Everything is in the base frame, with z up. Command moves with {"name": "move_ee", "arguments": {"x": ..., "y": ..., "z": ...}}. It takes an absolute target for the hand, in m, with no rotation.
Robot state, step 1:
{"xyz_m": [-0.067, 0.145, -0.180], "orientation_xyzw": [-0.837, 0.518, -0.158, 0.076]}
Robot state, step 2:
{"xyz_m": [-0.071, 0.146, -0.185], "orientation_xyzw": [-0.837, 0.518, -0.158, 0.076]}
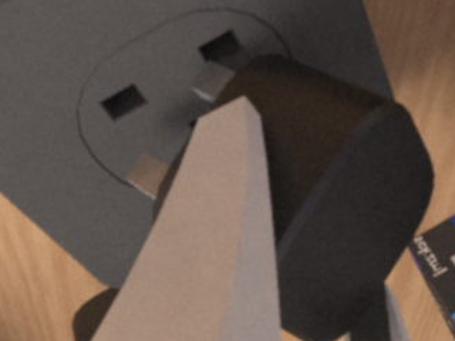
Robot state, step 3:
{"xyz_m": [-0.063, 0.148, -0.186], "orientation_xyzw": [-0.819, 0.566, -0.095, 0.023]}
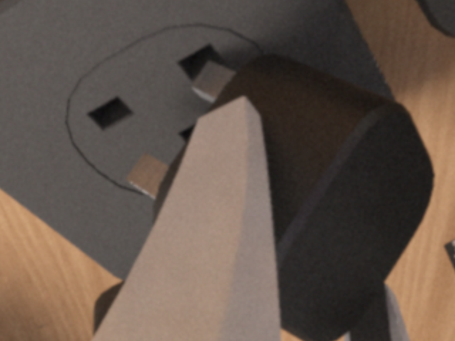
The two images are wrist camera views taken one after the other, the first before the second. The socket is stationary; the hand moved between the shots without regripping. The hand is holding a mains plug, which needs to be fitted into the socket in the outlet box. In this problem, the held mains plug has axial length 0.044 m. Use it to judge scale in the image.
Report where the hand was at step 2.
[-0.071, 0.146, -0.185]
